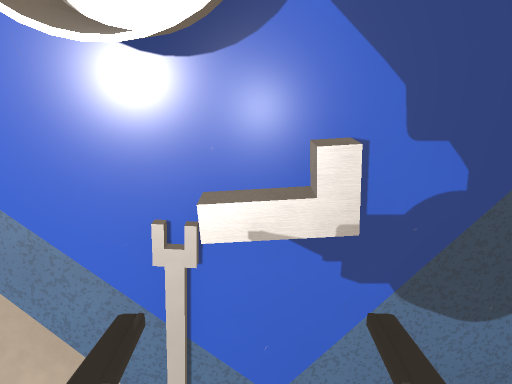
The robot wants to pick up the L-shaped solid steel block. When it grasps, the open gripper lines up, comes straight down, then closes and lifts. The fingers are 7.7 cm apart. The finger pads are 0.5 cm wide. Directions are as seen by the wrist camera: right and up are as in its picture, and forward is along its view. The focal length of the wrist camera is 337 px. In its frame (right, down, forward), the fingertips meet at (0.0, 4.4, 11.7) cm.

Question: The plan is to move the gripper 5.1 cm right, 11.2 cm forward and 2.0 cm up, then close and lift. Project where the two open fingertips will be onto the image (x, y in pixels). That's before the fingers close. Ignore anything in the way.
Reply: (273, 227) and (386, 227)

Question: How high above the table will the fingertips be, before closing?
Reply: 1.3 cm

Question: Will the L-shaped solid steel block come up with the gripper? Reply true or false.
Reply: false

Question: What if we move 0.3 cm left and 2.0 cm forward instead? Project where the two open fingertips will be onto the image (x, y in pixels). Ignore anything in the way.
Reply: (155, 300) and (344, 300)

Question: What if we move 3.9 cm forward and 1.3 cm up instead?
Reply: (173, 258) and (338, 258)

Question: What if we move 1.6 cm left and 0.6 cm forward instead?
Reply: (108, 312) and (318, 312)

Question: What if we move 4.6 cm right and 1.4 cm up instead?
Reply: (278, 279) and (499, 279)

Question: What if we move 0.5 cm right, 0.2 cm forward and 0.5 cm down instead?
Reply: (162, 329) and (380, 329)

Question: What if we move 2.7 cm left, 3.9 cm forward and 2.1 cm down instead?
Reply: (114, 332) and (281, 331)
